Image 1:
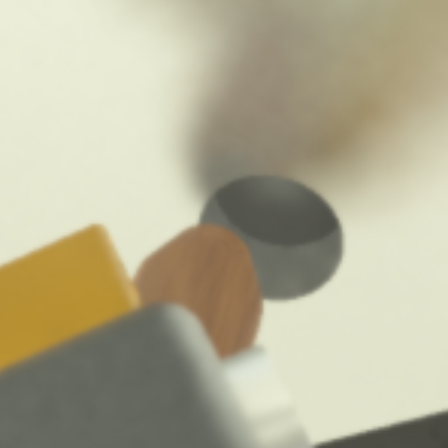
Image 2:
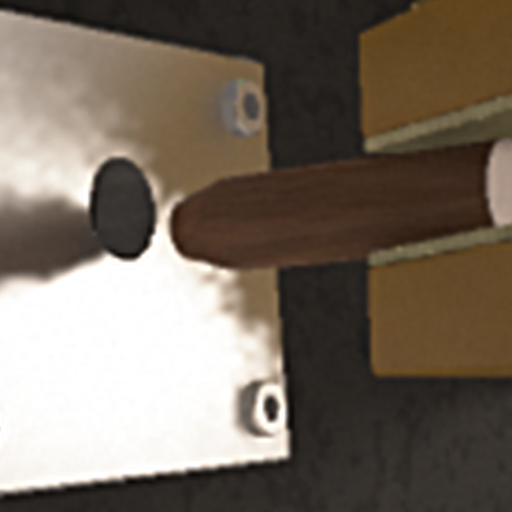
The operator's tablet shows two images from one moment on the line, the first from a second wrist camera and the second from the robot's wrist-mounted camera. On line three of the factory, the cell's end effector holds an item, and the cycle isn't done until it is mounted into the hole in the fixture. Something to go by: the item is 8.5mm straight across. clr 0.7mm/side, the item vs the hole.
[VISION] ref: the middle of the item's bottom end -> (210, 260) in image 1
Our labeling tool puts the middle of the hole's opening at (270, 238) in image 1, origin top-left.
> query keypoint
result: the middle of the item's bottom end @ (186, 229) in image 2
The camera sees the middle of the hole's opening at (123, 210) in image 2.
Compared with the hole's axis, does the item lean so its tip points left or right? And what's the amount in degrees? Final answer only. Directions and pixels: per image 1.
right, 1°
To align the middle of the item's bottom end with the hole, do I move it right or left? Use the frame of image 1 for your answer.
right
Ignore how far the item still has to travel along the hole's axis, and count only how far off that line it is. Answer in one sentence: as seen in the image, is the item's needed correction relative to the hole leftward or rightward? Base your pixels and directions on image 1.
Its needed correction is rightward.
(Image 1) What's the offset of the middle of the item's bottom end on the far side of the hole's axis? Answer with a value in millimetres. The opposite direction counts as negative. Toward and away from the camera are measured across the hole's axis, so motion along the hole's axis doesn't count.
-0.3
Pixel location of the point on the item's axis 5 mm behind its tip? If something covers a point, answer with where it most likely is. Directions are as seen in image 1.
(196, 299)
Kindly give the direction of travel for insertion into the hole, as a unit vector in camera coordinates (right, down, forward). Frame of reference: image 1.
[0.30, -0.40, 0.86]
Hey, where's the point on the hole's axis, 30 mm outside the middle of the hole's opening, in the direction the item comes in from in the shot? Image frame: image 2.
(405, 166)
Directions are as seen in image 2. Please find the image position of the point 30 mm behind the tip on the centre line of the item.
(481, 194)
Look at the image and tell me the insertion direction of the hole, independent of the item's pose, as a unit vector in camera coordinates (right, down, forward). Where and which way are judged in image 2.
[-0.80, 0.06, 0.60]
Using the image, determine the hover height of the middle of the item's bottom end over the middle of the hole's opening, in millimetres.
5.1 mm
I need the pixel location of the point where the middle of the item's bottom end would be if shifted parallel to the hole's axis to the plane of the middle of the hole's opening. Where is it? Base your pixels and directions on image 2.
(143, 235)
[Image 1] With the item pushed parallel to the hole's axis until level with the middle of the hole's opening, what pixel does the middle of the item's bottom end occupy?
(220, 221)
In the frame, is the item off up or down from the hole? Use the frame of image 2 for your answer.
down
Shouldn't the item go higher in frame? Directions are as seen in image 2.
Yes
